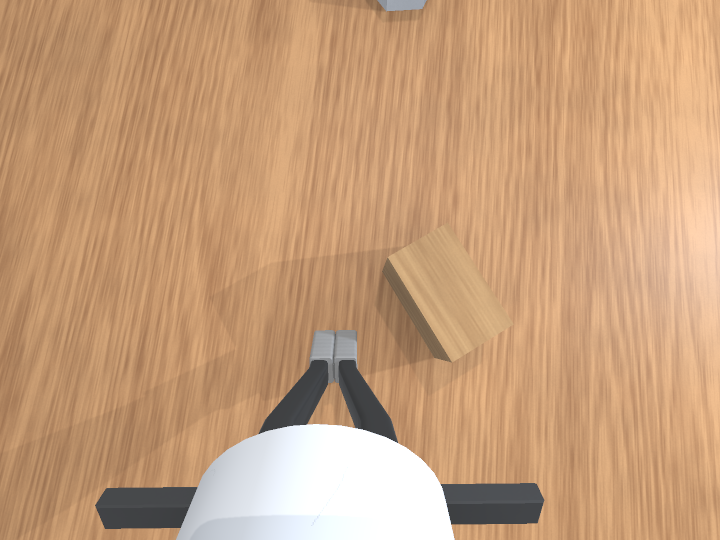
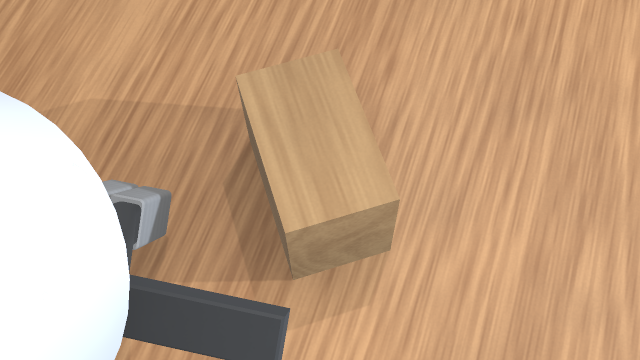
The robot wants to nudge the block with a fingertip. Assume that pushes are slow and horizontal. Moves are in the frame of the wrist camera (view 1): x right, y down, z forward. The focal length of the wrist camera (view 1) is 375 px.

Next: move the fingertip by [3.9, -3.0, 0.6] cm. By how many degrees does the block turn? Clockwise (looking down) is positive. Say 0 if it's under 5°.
23

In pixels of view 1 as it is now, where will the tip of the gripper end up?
[414, 281]
